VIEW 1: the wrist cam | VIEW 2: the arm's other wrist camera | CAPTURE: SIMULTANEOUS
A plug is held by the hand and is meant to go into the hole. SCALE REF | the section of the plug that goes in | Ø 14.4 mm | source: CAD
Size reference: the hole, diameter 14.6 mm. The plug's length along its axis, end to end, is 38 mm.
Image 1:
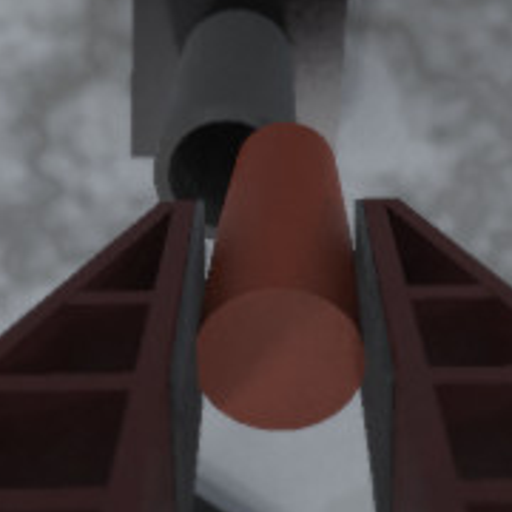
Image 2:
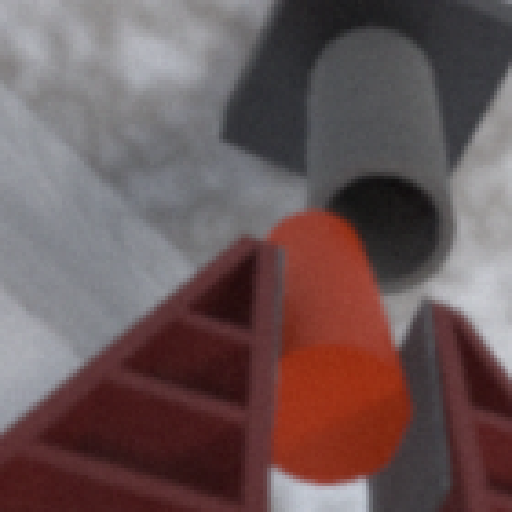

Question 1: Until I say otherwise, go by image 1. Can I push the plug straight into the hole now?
Not yet. Swing the plug's tail end 4.9° to the near side, pivoting on its leading end. Shift the plug 7.2 mm left and 3.9 mm to the far side. Then guide it straight in.
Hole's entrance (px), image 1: [226, 175]
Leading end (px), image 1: [286, 167]
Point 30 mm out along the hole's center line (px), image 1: [215, 289]
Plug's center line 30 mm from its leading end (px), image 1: [281, 309]
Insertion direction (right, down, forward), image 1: [-0.02, -0.33, 0.94]
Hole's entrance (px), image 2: [380, 229]
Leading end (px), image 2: [311, 258]
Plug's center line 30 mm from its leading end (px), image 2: [325, 376]
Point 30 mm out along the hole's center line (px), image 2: [388, 355]
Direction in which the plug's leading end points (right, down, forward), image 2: [-0.06, -0.45, 0.89]
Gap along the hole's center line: 6.5 mm
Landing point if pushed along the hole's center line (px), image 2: [312, 233]
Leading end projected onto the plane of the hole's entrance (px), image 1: [285, 147]
